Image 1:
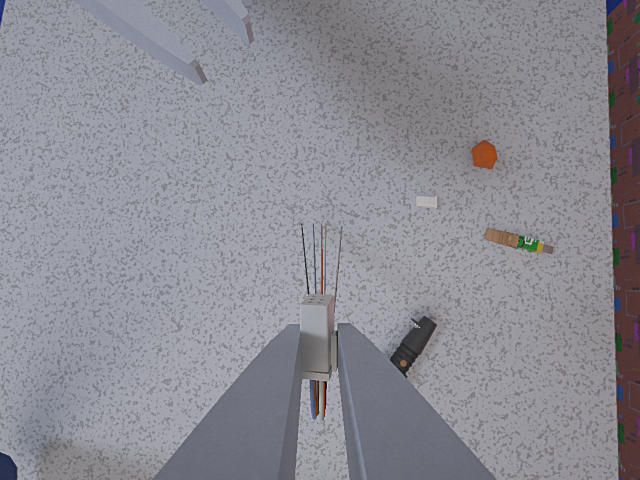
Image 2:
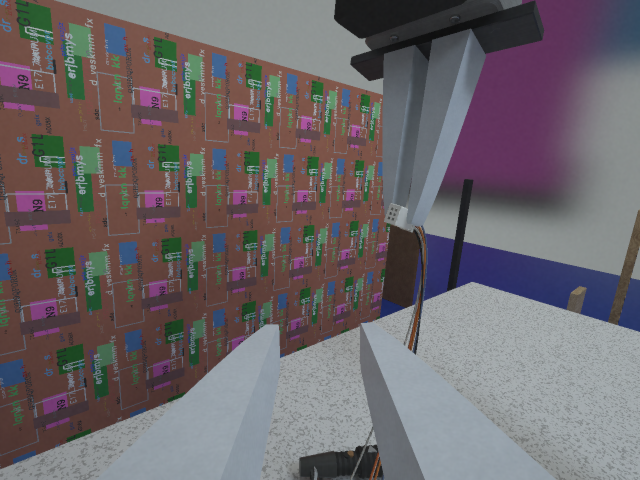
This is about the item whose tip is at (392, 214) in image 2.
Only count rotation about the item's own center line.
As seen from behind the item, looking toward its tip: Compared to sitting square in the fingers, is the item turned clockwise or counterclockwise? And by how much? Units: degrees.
12 degrees counterclockwise
